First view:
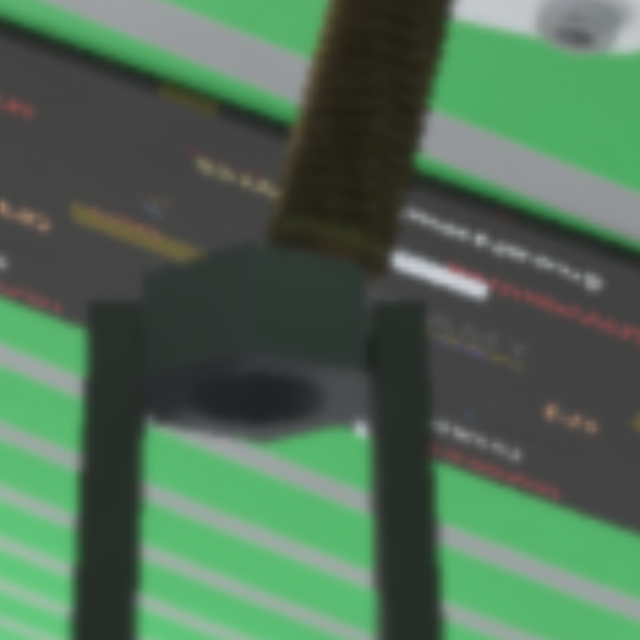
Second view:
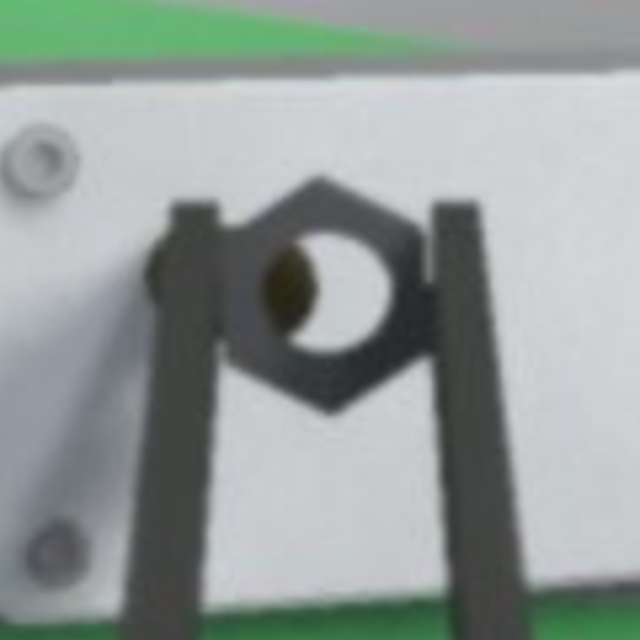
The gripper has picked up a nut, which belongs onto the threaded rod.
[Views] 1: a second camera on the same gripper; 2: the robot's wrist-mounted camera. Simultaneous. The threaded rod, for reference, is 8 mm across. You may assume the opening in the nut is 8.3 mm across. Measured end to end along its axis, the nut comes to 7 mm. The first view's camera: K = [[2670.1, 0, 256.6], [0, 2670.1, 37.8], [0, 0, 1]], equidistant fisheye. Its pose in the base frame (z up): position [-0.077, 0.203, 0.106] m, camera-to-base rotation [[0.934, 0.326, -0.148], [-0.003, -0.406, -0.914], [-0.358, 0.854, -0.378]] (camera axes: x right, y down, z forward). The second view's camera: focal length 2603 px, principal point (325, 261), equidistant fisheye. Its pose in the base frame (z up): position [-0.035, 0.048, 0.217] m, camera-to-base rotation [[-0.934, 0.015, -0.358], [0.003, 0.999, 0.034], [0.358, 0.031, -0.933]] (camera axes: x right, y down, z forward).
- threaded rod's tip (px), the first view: (326, 257)
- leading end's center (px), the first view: (257, 291)
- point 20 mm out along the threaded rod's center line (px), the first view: (242, 581)
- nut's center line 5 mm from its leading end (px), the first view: (257, 371)
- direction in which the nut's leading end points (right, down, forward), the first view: [0.00, -0.87, 0.49]
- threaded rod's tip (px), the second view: (263, 289)
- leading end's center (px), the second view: (325, 286)
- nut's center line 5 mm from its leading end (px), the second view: (325, 297)
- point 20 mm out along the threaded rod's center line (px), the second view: (339, 305)
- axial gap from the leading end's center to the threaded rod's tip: 3.0 mm
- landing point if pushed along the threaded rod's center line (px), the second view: (314, 284)
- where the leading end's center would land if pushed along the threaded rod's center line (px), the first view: (269, 245)

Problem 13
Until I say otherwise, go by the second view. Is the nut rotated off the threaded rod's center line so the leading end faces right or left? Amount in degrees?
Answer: 14 degrees right

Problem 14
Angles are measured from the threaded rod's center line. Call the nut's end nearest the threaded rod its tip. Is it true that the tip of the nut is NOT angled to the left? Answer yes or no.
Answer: yes

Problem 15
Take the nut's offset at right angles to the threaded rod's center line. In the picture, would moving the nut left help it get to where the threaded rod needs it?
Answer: Yes

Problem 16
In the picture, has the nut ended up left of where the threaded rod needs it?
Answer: No

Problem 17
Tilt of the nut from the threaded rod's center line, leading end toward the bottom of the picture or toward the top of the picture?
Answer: up

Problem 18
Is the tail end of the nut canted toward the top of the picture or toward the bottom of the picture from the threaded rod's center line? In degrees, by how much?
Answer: 5 degrees down

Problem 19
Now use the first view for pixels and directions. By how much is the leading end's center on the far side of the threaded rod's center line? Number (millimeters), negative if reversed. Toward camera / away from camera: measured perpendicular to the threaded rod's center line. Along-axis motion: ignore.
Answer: 0.5
